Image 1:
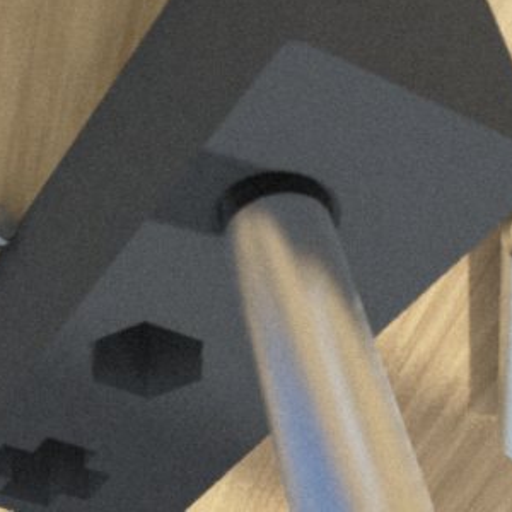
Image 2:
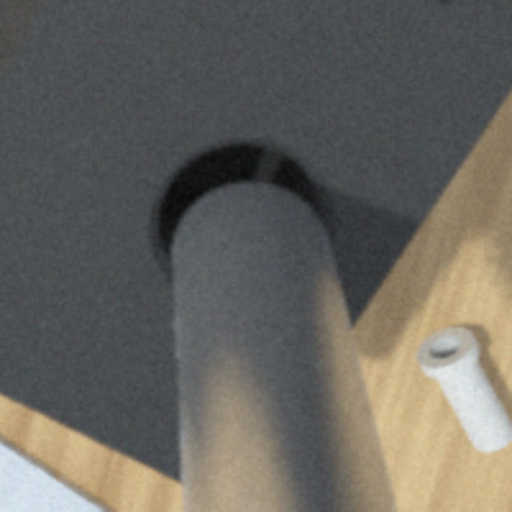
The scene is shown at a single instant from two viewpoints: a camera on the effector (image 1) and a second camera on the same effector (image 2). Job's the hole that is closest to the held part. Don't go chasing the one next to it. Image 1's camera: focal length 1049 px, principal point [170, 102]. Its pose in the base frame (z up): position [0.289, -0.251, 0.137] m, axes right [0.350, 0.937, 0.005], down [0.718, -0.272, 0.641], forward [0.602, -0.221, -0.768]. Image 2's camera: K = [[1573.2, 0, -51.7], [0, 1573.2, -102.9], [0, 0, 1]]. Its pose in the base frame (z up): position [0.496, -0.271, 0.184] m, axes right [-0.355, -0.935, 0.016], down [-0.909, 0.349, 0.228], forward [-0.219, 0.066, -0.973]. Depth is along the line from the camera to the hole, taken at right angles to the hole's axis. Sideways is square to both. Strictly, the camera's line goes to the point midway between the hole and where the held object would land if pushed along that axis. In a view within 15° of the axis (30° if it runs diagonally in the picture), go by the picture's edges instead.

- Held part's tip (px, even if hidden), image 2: [249, 246]
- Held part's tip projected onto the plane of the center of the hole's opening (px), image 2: [244, 236]
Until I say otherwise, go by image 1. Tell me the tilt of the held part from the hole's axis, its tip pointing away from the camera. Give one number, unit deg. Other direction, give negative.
-1
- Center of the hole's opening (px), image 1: [275, 217]
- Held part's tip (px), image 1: [274, 223]
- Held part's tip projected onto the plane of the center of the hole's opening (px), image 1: [273, 212]
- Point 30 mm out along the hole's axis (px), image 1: [292, 372]
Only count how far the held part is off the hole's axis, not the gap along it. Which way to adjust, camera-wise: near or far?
Far.
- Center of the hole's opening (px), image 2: [242, 225]
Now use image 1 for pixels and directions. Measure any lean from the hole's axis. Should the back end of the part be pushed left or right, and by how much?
Left, 8°
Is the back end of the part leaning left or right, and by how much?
Right, 8°
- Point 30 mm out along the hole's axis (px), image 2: [304, 360]
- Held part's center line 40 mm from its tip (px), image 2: [279, 446]
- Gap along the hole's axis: 2.6 mm
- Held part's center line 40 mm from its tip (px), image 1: [340, 445]
